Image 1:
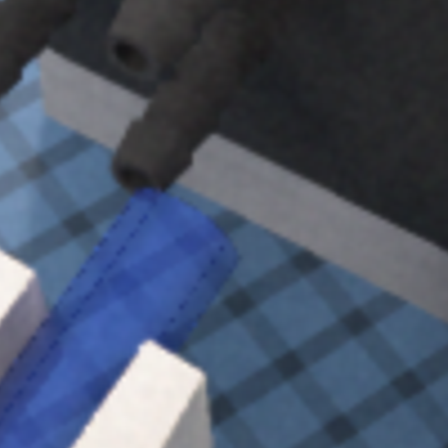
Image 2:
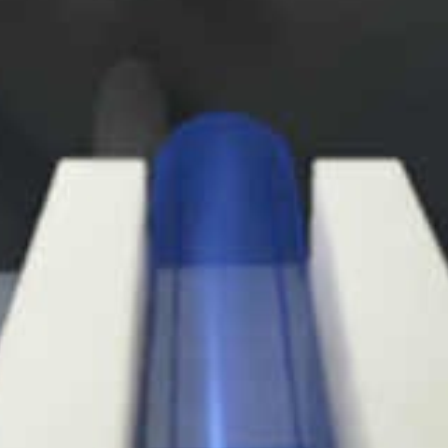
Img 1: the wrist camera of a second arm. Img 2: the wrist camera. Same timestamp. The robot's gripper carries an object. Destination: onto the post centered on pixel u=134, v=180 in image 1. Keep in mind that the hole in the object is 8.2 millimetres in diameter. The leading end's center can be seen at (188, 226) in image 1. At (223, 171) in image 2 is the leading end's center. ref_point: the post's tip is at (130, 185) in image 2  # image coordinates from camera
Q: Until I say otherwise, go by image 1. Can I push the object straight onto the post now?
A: Not yet. Tilt the object's back end 7 deg towards the camera, pivoting on its leading end. Shift the object 0.71 cm left and 0.51 cm away from the camera. Then guide it straight on.
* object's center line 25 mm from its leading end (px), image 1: (44, 429)
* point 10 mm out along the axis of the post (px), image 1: (82, 252)
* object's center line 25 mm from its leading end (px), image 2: (233, 390)
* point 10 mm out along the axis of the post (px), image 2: (128, 244)
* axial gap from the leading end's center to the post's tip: 0.33 cm
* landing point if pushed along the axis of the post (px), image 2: (220, 155)
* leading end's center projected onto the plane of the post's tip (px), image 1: (204, 202)
